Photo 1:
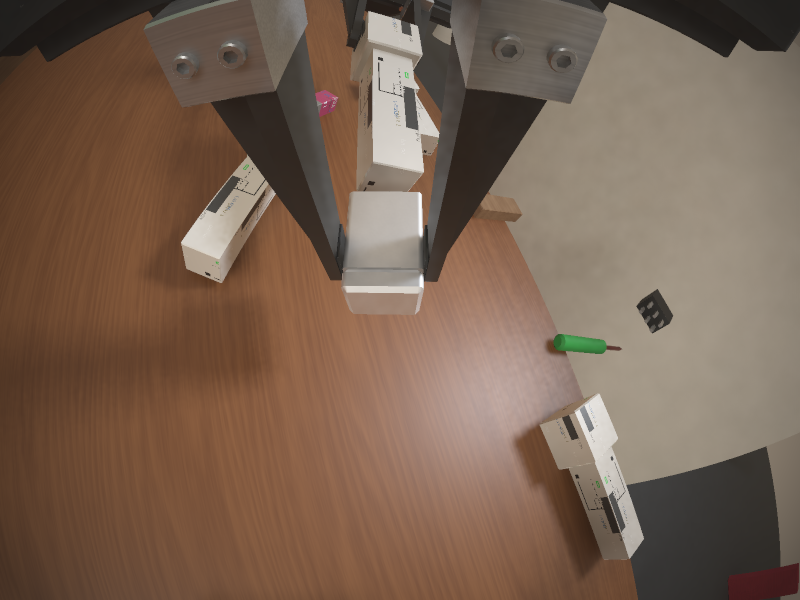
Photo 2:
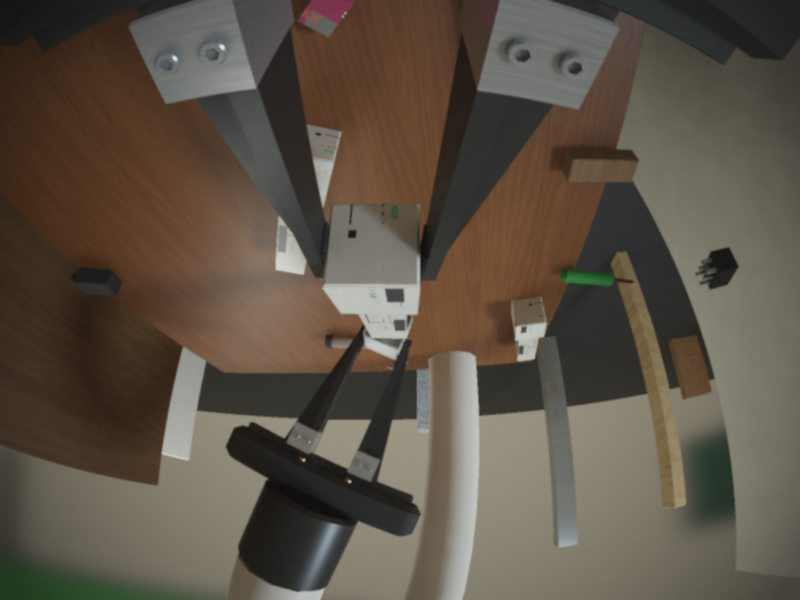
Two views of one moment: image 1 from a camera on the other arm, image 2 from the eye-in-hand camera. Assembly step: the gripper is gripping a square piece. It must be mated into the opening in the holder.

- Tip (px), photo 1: [389, 182]
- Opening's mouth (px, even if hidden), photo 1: [386, 211]
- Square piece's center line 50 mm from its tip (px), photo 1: [386, 102]
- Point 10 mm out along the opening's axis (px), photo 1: [386, 192]
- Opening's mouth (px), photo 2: [388, 325]
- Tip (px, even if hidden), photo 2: [389, 321]
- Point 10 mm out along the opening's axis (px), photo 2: [389, 321]
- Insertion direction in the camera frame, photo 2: [-0.06, 0.33, 0.94]
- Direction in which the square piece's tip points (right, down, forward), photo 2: [0.02, 0.28, 0.96]
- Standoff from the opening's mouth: 14 mm
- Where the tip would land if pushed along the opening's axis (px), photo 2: [389, 327]
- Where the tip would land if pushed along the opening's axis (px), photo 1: [388, 210]
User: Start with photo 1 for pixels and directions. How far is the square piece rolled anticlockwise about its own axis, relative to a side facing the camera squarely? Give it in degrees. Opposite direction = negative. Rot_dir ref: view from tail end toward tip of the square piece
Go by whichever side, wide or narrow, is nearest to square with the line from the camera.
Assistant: 23
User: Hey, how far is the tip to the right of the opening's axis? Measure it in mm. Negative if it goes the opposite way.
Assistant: 1
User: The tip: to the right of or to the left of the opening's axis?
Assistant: Right
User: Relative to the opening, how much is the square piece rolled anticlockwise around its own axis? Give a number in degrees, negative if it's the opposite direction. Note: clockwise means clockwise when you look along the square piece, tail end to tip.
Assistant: 22
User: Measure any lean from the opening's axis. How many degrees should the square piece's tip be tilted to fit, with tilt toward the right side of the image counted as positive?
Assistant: -3°
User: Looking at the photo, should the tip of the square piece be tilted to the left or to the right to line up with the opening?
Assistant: To the left.
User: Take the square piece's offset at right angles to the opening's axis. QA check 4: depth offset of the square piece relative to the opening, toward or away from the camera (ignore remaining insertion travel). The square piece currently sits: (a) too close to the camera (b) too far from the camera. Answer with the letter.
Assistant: a
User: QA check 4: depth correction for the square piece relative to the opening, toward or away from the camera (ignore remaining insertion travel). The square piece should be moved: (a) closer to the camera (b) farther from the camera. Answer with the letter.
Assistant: b
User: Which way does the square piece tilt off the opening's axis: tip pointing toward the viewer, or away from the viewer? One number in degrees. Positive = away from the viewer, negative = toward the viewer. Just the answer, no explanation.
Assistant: 4
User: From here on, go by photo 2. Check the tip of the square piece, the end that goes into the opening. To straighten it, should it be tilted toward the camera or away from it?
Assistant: Toward the camera
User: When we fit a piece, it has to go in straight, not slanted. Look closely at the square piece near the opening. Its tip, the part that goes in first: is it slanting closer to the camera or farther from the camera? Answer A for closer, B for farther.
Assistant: B
